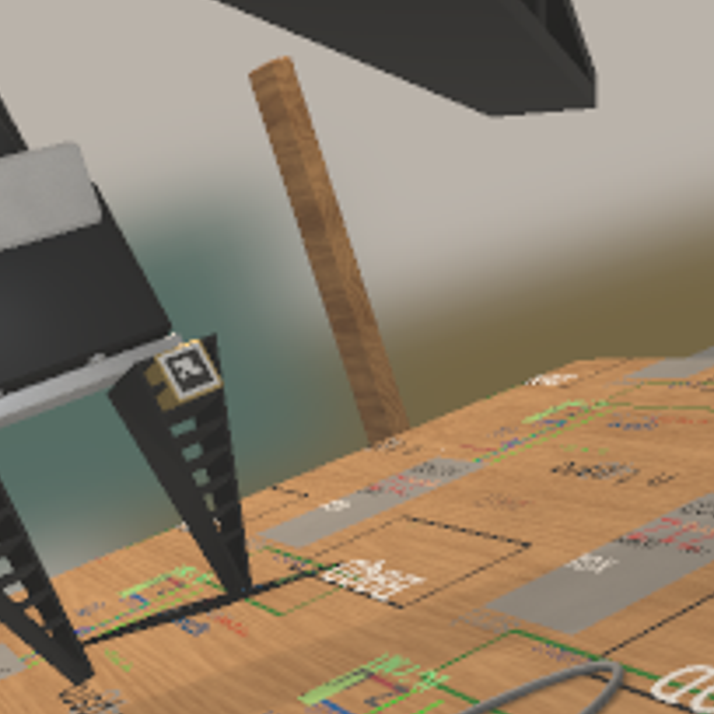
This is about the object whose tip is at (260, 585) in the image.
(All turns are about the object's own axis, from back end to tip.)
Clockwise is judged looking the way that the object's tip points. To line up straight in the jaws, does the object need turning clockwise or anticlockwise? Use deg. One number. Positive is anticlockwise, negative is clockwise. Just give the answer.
-11
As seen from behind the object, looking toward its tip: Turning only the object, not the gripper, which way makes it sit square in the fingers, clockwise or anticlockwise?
clockwise
